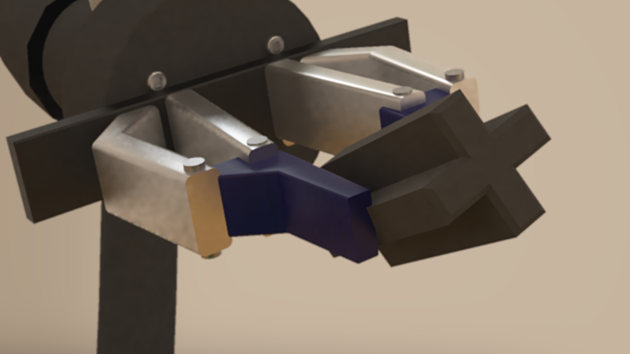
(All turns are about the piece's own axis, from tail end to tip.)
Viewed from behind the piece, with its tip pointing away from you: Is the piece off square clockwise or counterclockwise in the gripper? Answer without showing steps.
Clockwise
